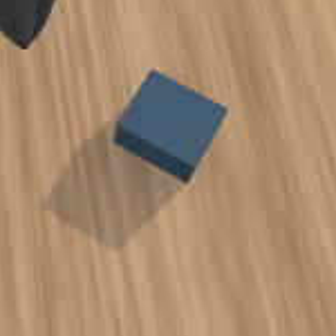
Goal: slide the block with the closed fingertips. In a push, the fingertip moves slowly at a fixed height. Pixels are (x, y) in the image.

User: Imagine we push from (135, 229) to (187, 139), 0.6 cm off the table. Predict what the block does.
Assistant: It slides, and turns counterclockwise by about 45° (seen from above).
